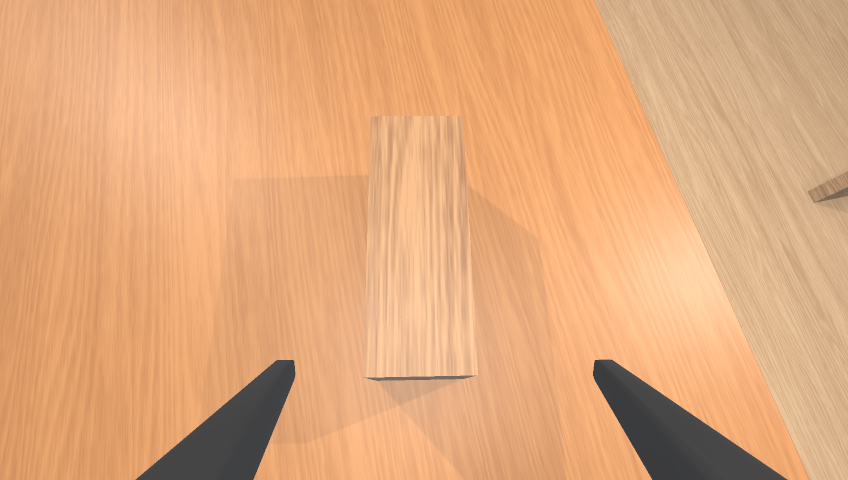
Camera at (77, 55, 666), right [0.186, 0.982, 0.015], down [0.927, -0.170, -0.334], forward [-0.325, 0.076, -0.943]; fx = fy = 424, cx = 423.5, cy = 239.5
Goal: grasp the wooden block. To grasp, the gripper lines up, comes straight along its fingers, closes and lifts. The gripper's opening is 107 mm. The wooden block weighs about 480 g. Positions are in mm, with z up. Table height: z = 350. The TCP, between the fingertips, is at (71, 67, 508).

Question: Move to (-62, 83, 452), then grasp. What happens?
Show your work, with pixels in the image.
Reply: Open fingertips: (328, 134) and (511, 135)
Their height above the table: 102 mm
Way in: clear.
Between the pads: nothing. They close 24 mm short of it.
Answer: The fingers miss it, and close on air.

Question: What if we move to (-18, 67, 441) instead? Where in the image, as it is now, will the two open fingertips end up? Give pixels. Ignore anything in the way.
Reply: (312, 213) and (499, 214)

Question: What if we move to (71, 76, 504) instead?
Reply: (325, 363) and (614, 363)

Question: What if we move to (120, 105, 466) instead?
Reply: (423, 476) and (678, 475)

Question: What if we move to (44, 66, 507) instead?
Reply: (289, 295) and (570, 296)

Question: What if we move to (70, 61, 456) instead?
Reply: (313, 374) and (539, 374)

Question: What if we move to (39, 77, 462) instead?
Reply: (335, 300) and (556, 300)

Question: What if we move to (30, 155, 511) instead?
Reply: (507, 217) and (774, 219)
